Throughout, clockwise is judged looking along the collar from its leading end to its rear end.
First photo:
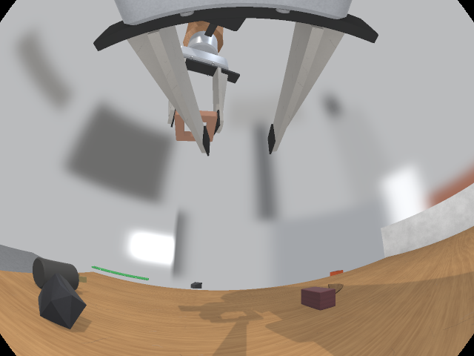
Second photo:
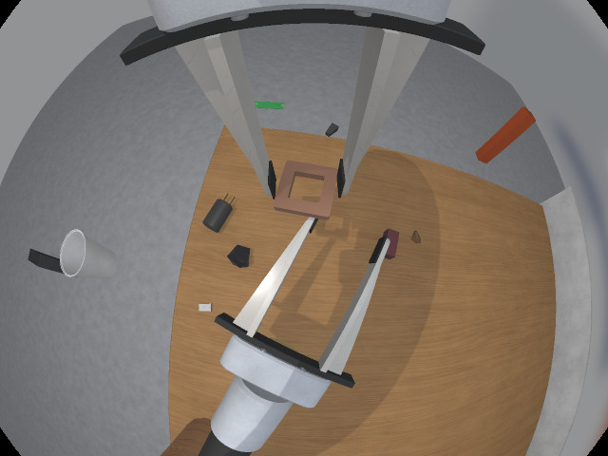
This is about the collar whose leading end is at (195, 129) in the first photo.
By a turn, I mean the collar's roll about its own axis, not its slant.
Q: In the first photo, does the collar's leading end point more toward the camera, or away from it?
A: Toward
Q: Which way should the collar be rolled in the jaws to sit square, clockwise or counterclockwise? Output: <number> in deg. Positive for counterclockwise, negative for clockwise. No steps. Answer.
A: -13
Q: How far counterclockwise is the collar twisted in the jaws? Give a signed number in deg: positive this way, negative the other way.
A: +13
